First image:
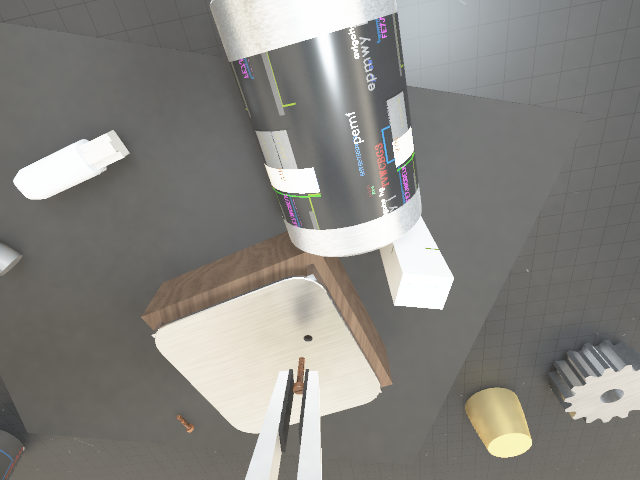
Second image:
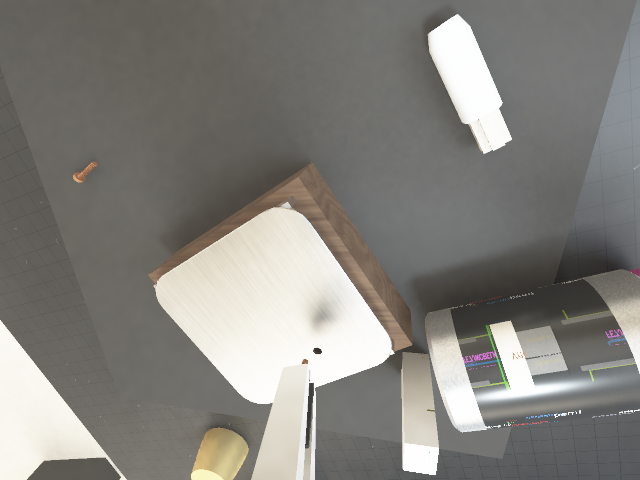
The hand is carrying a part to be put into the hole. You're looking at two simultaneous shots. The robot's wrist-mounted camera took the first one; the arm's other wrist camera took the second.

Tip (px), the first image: (302, 358)
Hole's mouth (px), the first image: (308, 338)
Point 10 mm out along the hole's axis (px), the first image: (307, 354)
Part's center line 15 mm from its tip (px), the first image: (299, 386)
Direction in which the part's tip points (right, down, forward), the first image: [0.03, -0.51, 0.86]
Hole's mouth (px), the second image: (317, 351)
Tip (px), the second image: (305, 361)
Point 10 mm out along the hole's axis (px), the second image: (313, 365)
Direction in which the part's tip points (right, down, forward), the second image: [0.21, -0.39, 0.90]
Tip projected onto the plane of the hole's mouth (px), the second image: (310, 347)
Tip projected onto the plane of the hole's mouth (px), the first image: (303, 343)
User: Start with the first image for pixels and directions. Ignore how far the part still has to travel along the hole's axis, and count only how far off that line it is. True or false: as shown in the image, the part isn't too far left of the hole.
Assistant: False
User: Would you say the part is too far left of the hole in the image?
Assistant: Yes
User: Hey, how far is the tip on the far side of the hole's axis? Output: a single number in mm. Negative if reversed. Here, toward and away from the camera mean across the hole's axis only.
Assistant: 3.5
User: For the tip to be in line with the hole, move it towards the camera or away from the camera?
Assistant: Towards
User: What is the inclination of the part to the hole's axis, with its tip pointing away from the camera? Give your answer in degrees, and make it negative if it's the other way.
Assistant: -1
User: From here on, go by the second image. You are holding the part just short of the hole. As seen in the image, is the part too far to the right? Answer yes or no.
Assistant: No
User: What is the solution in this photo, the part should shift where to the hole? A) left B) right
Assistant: B
